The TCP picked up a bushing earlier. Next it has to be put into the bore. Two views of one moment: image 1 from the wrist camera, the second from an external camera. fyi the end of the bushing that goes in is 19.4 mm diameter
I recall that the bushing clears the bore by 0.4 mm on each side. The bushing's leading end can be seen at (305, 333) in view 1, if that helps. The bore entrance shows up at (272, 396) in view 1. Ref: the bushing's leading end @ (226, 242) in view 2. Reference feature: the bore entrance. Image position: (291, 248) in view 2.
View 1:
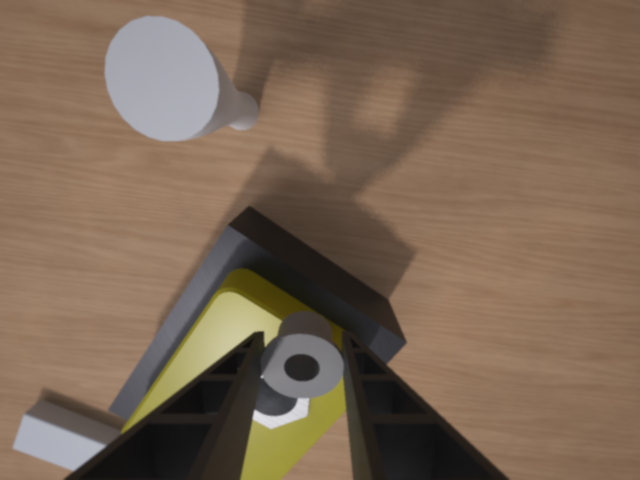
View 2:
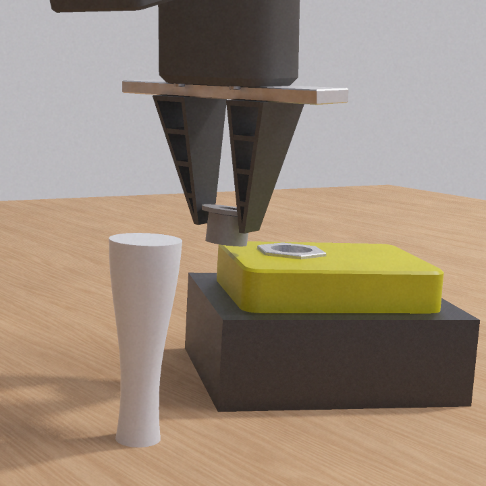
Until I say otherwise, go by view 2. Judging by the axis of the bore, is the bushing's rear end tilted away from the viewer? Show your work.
If it were straight, the bushing would be seen about 80° from end-on
It's seen about 83° from end-on
Its rear end leans 83 - 80 = 3° away from the viewer, so its leading end points toward the viewer
Answer: Yes
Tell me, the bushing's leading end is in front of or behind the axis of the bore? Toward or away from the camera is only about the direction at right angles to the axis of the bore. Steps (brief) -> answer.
View 2: leading end at (226, 242), bore at (291, 248)
View 1: leading end at (305, 333), bore at (272, 396)
Let g be the gap along the axis, d the offset away from view 2's camera, and s the offset to the right in view 2
s ≈ -30.9 mm
In view 2 it looks 0.7 mm out along the axis: 0.98 g + 0.17 d + 0.01 s = 0.7
In view 1 it looks 7.2 mm across the axis (right is positive): 0.78 d - 0.62 s = 7.2
Solving: g = 3.7 mm, d = -15.3 mm
Answer: In front
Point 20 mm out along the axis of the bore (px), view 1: (264, 442)
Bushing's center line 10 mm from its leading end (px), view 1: (303, 353)
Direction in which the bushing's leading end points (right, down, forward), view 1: [0.03, -0.38, 0.92]
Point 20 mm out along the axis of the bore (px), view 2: (294, 207)
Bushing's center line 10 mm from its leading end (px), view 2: (228, 221)
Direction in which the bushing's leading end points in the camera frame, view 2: [-0.13, 0.98, 0.12]
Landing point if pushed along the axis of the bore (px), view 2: (225, 250)
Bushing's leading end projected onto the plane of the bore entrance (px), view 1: (305, 328)
